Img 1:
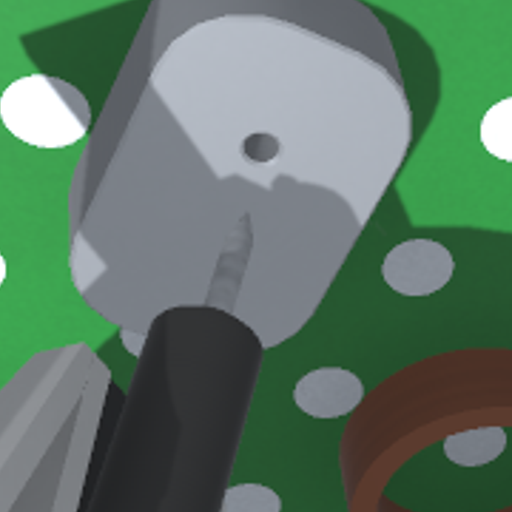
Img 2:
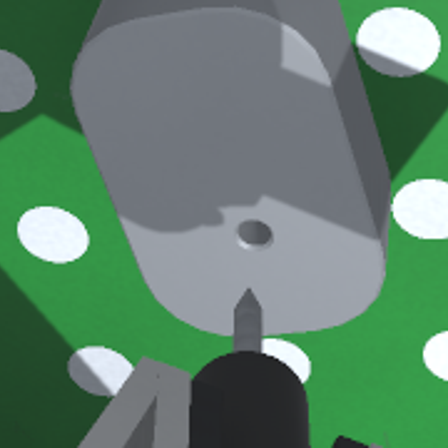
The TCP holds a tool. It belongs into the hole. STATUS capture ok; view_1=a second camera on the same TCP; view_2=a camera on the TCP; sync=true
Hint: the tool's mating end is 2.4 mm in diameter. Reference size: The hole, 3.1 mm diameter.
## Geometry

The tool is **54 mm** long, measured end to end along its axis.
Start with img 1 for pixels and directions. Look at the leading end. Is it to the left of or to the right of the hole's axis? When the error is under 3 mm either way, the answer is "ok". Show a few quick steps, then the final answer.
Leading end at [247, 213], hole at [261, 149]
Gap along the axis ≈ 8.8 mm
Pushed straight in, it lands at [240, 159]
Its miss has a component of 22.6 px to the left
Scale that way ≈ 11.28 px/mm
Offset = 22.6 / 11.28 = 2.0 mm
Answer: ok
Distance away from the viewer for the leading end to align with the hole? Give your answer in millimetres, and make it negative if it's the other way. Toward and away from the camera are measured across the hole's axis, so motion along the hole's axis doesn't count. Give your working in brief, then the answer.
Img 1: leading end at [247, 213], hole at [261, 149]
Img 2: leading end at [248, 289], hole at [253, 235]
Let g be the gap along the axis, d the offset away from img 1's camera, and s the offset to the right in img 1
s ≈ -2.0 mm
In img 1 it looks 5.4 mm out along the axis: 0.54 g + 0.84 d + 0.01 s = 5.4
In img 2 it looks 4.5 mm out along the axis: 0.69 g - 0.43 d + 0.59 s = 4.5
Solving: g = 8.7 mm, d = 0.8 mm
Answer: -0.8
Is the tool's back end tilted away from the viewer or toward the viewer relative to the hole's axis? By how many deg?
away, 6 degrees
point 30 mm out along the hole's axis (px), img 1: [293, 356]
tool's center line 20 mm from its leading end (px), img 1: [197, 375]
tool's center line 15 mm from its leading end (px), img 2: [246, 393]
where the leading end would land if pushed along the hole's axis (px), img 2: [262, 219]
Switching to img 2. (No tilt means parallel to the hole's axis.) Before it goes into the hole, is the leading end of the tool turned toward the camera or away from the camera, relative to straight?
away
